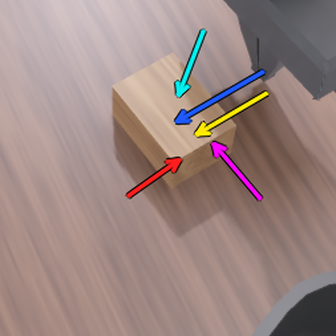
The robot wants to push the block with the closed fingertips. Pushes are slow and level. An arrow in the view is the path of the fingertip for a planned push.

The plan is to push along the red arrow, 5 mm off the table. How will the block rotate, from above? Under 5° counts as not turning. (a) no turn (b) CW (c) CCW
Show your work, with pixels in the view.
The push goes from (128, 195) to (179, 160).
In the view, it goes mostly right.
The center of mass is at (172, 119). Projected to the push's height, it's at (171, 128).
The push's line passes below the center of mass.
Pushing right, below the center of mass, turns it counterclockwise.
Answer: c
